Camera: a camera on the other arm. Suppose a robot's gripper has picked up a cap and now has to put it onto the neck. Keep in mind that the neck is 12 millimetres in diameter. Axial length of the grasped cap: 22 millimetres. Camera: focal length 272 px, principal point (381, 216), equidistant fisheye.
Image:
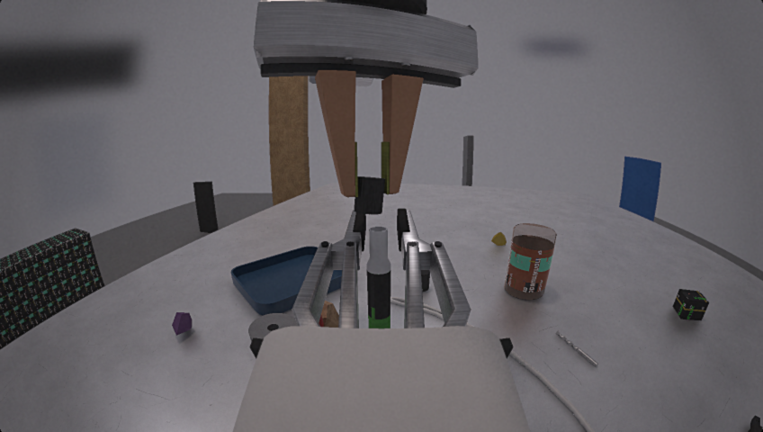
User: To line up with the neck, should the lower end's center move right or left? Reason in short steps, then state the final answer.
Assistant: Lower end at (367, 211), neck at (378, 228)
Gap along the axis ≈ 10.9 mm
Pushed straight on, it lands at (368, 228)
Its miss has a component of 10.2 px left
Scale that way ≈ 1.56 px/mm
Offset = 10.2 / 1.56 = 6.5 mm
Answer: right

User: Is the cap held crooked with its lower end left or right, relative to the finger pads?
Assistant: left

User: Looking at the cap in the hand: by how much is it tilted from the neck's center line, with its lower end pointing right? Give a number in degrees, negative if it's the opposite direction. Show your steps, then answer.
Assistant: Lower end at (367, 211)
20 mm back along its center line: (370, 180)
If it were straight, that would be at (367, 180)
The difference has a component of 3.1 px right
At about 1.61 px/mm, that's 3.1 / 1.61 = 1.9 mm
Its top leans asin(1.9 / 20) = 5° that way, so its lower end points left
Answer: -5

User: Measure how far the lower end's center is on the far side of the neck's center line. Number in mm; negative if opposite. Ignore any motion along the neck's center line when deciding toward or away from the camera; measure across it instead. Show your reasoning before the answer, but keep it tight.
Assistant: Lower end at (367, 211), neck at (378, 228)
Gap along the axis ≈ 10.9 mm
Pushed straight on, it lands at (368, 228)
Its miss has a component of 0.6 px away from the camera
Scale that way ≈ 0.46 px/mm
Offset = 0.6 / 0.46 = 1.3 mm
Answer: +1.3

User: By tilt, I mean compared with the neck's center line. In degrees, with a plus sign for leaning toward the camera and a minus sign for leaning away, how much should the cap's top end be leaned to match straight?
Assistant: +5°
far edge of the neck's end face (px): (378, 226)
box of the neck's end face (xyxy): [369, 226, 387, 231]
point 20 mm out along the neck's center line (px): (378, 198)
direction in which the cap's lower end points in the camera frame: [-0.09, 0.98, 0.17]
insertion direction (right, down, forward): [0.00, 0.97, 0.25]
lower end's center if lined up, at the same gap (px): (378, 212)
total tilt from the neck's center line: 7°
